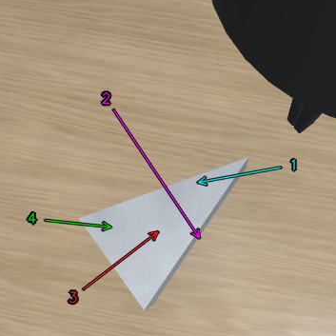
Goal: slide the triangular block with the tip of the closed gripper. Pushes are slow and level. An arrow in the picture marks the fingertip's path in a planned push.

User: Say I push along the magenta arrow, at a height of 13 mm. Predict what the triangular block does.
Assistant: It slides, and turns clockwise by about 45° (seen from above).
